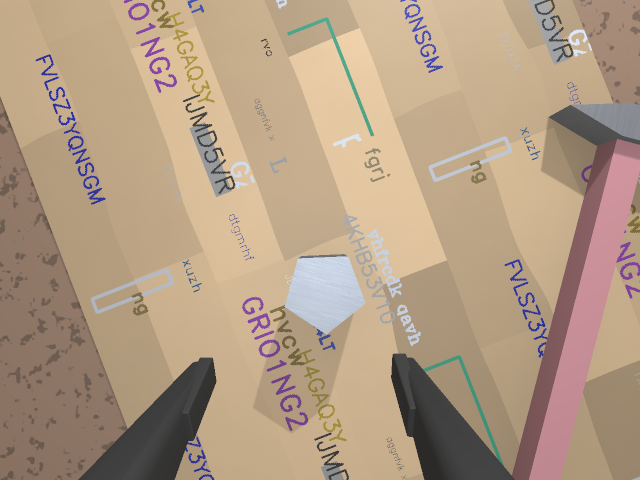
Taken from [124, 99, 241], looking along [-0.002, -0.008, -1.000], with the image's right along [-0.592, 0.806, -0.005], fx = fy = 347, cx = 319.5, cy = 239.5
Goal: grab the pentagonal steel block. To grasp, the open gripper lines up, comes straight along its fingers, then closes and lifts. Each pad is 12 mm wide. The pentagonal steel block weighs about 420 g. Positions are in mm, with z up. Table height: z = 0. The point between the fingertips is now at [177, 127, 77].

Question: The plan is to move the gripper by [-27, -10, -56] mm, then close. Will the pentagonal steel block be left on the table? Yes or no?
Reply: No

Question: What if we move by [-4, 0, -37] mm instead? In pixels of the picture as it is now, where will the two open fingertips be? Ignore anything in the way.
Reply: [238, 341] and [382, 338]

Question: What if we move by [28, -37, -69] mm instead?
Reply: [177, 332] and [301, 330]

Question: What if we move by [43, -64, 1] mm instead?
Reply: [51, 363] and [227, 359]

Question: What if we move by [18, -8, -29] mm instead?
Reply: [200, 368] and [349, 365]
